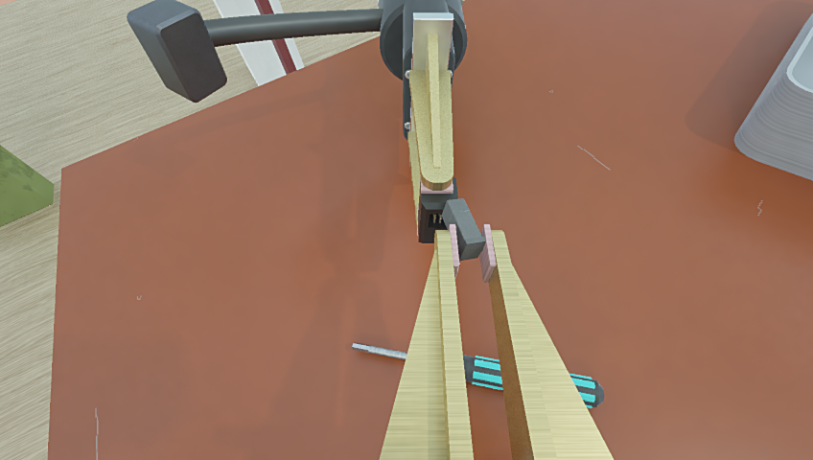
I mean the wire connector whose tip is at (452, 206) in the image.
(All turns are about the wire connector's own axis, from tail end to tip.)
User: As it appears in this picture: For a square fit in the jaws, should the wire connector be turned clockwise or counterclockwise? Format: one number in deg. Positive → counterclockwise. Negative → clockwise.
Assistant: 8
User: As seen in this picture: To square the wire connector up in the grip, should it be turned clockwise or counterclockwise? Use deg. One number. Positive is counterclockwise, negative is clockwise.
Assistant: 8
